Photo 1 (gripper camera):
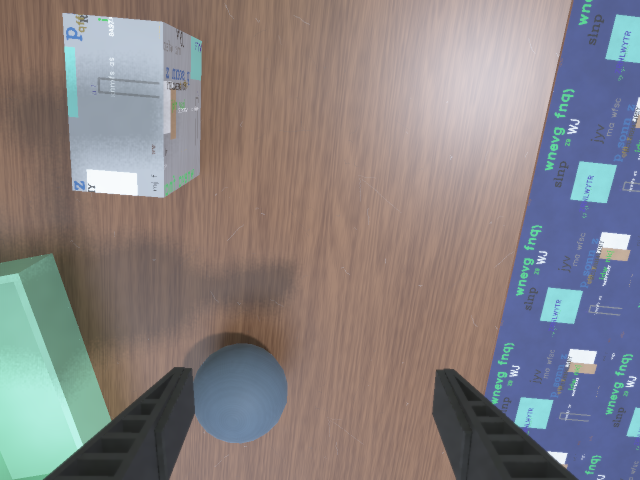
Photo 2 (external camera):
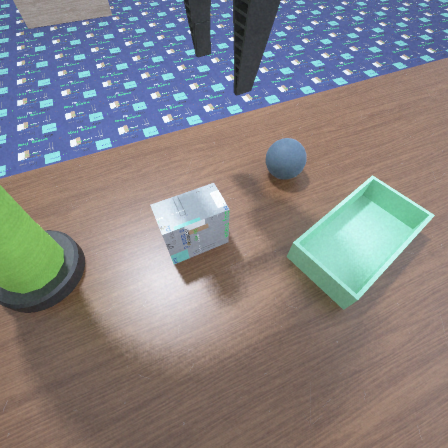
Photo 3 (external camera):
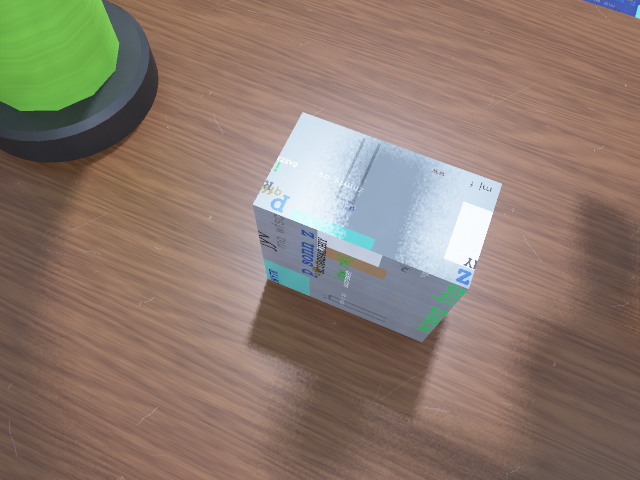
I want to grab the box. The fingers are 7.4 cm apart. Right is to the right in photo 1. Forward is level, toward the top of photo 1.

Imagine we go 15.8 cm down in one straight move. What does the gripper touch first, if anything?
The table
